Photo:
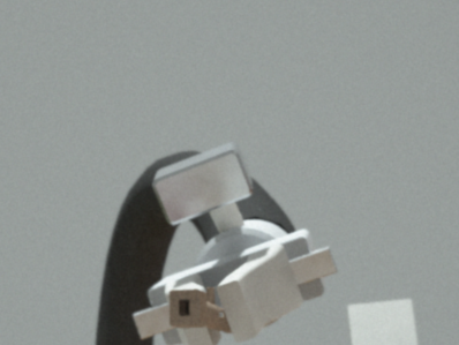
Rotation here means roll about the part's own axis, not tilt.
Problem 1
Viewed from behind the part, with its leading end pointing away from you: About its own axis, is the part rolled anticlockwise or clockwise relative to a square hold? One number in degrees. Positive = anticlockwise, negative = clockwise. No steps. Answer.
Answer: 16
